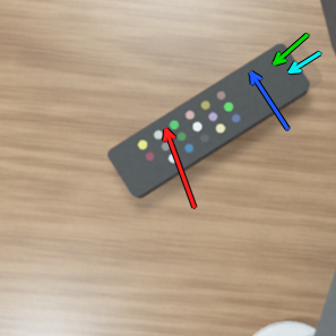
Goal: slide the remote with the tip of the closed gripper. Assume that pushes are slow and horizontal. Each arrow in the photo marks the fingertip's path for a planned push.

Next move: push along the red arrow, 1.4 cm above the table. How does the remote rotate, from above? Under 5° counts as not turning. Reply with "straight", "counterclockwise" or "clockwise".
clockwise
